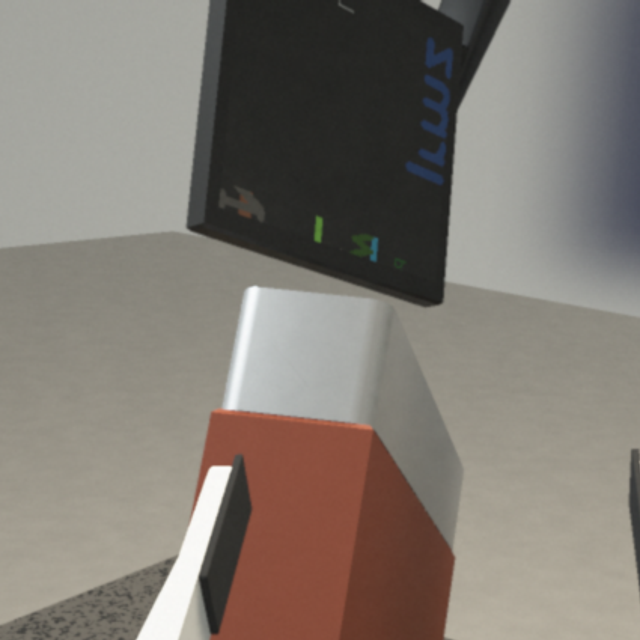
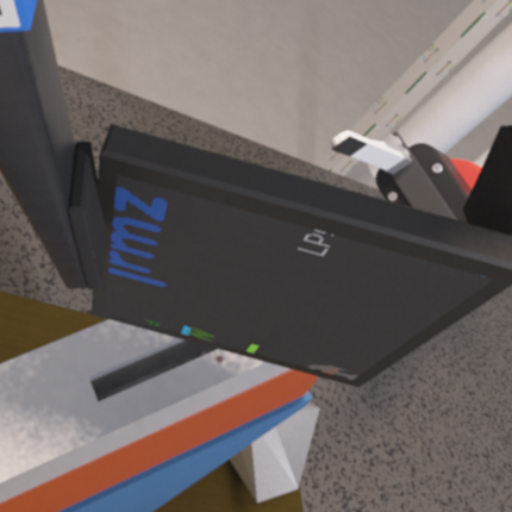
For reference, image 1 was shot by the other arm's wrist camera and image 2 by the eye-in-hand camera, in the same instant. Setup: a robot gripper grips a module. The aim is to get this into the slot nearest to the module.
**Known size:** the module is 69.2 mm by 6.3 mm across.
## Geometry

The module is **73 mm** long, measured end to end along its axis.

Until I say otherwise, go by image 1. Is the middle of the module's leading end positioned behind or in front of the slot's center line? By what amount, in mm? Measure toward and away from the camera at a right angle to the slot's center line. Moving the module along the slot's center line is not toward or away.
behind, 2.1 mm

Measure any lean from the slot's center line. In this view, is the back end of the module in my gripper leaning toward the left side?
Yes

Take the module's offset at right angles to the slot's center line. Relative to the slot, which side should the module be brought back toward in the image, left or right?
Right

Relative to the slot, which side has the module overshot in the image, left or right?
Left

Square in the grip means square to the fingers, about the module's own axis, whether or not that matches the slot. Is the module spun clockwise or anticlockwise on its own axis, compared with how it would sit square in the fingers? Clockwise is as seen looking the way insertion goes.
clockwise

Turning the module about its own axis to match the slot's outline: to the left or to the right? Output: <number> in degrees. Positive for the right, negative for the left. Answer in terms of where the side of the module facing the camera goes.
+37.6

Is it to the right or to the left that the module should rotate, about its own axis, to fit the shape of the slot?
right

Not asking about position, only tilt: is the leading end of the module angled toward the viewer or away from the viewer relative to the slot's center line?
away

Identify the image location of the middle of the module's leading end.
(325, 271)

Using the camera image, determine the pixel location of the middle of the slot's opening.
(344, 359)

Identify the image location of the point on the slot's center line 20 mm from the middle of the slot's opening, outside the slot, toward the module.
(359, 275)

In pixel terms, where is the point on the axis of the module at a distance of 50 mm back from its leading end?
(343, 61)

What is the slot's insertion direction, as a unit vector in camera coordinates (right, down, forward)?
[-0.13, 0.96, -0.24]

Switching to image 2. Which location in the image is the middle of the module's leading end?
(227, 340)

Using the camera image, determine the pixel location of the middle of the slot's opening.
(209, 338)

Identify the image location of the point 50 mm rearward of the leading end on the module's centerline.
(279, 257)

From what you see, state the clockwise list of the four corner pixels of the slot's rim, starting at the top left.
(88, 376), (310, 281), (323, 303), (98, 402)

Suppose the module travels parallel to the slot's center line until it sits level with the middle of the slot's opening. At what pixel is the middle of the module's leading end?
(221, 363)

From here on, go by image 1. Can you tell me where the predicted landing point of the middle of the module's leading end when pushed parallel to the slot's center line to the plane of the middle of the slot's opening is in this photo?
(310, 356)
